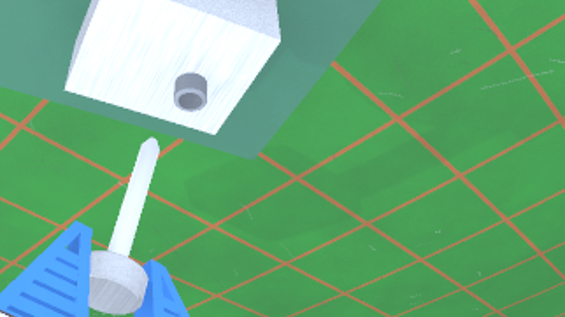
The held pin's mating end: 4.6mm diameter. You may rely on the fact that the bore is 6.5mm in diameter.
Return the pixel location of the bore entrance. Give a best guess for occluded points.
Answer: (190, 101)
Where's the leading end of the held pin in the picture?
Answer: (152, 140)
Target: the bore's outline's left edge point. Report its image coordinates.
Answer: (178, 100)
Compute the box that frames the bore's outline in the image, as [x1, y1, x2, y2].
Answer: [178, 92, 202, 109]
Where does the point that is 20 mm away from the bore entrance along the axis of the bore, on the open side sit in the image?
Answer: (188, 159)
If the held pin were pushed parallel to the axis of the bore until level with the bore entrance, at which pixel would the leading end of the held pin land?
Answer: (156, 95)
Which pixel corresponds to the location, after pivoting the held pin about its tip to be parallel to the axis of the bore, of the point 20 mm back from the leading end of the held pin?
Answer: (147, 206)
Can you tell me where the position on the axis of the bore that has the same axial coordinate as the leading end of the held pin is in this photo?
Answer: (188, 146)
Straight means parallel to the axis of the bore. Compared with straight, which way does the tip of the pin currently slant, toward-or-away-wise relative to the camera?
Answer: Away from the camera
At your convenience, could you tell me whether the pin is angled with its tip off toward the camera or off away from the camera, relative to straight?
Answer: Away
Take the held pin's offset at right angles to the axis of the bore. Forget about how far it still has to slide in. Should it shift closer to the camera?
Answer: No
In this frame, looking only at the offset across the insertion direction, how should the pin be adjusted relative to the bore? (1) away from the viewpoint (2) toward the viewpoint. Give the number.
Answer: 1
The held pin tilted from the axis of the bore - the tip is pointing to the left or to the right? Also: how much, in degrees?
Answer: right, 9°
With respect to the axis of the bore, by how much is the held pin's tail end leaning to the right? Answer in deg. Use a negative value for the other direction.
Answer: -9
